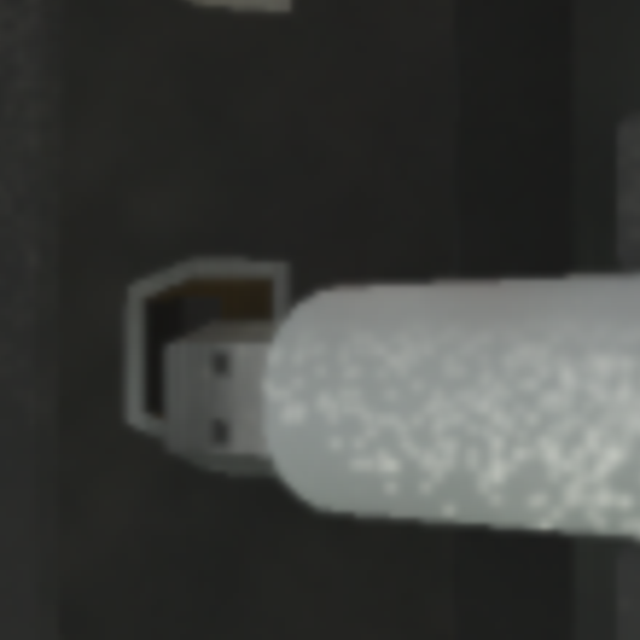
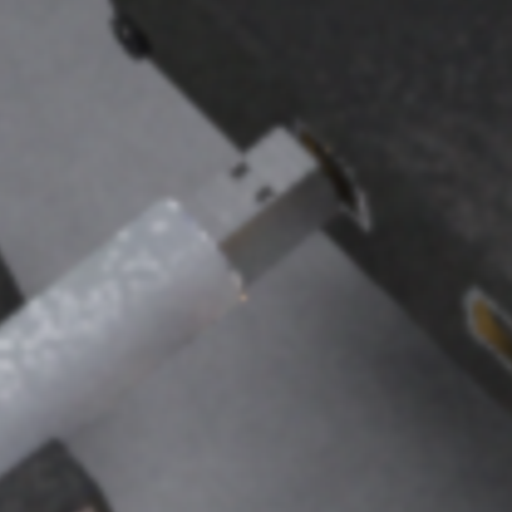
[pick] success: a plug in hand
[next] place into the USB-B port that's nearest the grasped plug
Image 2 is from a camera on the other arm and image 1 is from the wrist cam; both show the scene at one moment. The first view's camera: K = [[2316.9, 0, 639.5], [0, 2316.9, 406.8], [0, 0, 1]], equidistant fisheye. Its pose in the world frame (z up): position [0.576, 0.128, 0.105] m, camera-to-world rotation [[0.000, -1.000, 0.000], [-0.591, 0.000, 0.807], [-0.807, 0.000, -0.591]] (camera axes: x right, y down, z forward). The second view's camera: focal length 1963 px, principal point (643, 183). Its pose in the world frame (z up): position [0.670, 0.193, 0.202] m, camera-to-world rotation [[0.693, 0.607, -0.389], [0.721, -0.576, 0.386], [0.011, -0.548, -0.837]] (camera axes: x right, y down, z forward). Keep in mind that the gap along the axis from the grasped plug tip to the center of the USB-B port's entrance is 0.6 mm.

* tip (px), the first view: (221, 397)
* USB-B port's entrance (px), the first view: (208, 355)
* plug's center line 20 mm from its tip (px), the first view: (447, 401)
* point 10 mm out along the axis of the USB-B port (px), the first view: (293, 351)
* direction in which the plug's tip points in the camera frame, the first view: [-0.68, -0.01, 0.73]
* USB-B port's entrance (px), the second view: (329, 171)
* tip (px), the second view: (309, 163)
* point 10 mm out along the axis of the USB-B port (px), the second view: (242, 234)
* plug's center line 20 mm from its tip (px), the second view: (137, 301)
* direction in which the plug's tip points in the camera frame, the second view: [0.73, -0.63, 0.28]
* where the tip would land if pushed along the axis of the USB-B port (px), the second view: (314, 159)
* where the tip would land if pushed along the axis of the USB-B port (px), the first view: (216, 397)
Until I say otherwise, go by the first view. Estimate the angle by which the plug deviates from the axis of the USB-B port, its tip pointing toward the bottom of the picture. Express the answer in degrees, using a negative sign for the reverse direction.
-1
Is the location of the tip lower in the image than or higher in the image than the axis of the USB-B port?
lower
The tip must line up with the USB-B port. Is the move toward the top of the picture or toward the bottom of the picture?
up
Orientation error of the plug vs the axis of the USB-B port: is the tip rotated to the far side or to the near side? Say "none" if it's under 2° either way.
near side
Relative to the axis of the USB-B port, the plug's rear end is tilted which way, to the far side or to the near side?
far side
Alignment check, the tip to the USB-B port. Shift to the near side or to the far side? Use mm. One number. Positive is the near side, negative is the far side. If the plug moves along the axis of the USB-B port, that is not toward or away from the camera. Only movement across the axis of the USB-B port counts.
0
